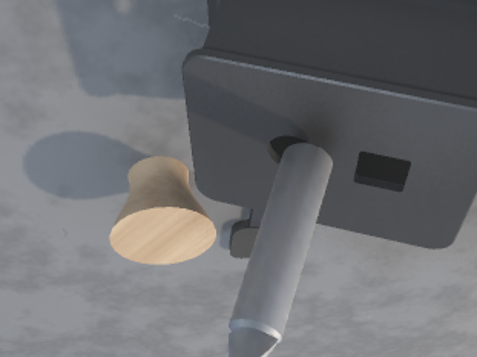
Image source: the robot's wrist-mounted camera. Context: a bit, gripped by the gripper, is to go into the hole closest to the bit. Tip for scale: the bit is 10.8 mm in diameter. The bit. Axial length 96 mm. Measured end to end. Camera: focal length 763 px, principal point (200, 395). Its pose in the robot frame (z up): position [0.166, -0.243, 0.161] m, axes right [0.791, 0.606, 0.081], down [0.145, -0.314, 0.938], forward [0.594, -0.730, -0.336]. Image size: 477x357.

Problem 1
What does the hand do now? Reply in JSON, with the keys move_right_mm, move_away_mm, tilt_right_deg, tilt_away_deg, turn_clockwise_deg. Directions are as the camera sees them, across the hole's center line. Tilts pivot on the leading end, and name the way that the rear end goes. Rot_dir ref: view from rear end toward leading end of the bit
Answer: {"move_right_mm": -3.6, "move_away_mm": 3.8, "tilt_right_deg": 0, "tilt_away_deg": 0, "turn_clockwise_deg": 0}
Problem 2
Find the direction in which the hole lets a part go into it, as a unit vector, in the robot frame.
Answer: [0.28, 0.24, -0.93]
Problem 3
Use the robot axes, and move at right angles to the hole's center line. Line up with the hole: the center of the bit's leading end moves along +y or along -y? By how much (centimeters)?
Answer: -y, 0.5 cm
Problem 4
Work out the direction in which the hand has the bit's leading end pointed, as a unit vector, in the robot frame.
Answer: [0.28, 0.24, -0.93]
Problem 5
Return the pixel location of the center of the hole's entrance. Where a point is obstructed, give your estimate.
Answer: (292, 153)
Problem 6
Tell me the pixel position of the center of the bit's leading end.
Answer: (309, 156)
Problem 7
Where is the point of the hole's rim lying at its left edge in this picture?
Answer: (267, 146)
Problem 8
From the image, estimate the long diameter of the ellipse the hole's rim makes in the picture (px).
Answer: 52 px
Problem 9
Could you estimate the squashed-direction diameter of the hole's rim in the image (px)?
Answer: 32 px
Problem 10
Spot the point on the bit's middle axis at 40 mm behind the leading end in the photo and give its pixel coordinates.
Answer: (258, 321)
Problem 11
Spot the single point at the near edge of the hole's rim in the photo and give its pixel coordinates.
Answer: (297, 137)
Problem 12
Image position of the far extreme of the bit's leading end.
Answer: (305, 167)
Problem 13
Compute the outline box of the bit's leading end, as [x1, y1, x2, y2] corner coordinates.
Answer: [289, 142, 328, 169]
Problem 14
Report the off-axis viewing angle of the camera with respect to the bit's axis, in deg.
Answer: 54°
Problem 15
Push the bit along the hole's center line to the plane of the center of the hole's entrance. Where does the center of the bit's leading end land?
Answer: (311, 147)
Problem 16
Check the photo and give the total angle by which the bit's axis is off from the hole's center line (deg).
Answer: 0°
